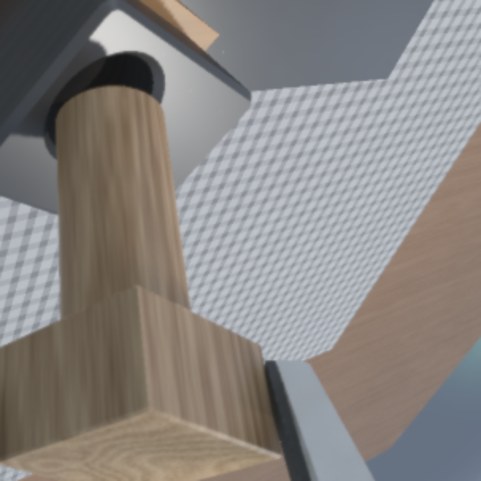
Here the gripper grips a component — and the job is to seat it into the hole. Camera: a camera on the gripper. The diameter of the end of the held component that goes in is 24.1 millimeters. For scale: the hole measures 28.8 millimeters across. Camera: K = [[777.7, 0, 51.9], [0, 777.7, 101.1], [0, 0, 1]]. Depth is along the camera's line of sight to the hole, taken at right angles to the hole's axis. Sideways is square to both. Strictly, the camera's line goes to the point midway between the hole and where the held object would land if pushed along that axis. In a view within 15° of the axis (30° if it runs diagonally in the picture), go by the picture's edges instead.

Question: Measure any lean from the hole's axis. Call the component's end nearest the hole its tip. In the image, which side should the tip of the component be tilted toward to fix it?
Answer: Left
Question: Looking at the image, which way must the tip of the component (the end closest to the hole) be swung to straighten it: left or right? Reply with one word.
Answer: left
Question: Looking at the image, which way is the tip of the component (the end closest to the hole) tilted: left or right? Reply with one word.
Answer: right
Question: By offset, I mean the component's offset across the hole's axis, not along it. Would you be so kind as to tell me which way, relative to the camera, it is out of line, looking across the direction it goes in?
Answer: Toward the camera
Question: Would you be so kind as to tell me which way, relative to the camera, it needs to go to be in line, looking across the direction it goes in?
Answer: Away from the camera
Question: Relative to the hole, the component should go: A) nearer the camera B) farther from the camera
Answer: B
